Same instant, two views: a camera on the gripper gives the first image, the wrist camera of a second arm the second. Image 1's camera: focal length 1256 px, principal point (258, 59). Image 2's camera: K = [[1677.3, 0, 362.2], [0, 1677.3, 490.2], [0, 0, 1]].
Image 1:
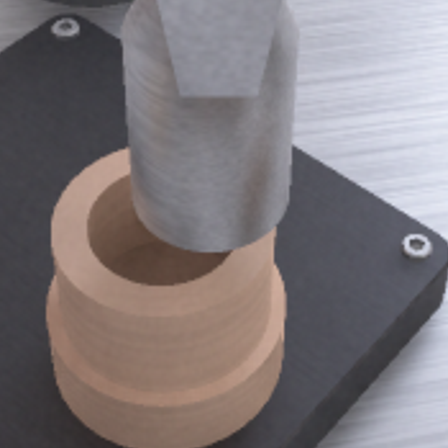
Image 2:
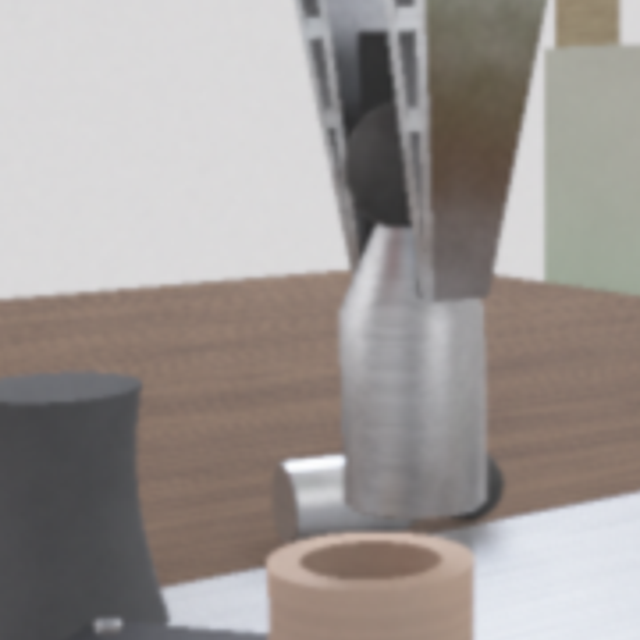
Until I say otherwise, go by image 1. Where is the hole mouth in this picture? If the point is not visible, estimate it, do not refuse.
(163, 223)
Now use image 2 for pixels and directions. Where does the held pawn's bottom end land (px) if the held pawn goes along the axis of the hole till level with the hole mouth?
(415, 556)
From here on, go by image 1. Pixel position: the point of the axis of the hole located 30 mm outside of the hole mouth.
(156, 51)
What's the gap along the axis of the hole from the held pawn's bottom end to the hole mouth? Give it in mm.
8 mm
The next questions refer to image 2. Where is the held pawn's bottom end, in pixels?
(414, 502)
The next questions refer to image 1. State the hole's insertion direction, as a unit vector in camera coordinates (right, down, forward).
[-0.02, 0.74, 0.67]
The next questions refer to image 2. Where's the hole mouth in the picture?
(370, 559)
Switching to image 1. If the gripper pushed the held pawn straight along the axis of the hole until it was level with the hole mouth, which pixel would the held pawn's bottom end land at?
(210, 233)
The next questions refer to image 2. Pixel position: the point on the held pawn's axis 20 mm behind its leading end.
(412, 360)
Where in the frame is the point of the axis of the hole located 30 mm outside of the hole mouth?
(365, 346)
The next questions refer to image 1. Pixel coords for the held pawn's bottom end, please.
(210, 192)
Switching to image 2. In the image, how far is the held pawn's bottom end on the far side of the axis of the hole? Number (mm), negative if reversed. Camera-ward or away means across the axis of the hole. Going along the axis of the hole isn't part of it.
1
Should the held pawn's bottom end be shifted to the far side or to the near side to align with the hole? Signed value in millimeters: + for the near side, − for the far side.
1
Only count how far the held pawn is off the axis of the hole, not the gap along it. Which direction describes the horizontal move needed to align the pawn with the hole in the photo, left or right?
Left
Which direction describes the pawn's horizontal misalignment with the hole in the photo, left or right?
Right
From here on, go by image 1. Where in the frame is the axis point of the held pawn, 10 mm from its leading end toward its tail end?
(210, 136)
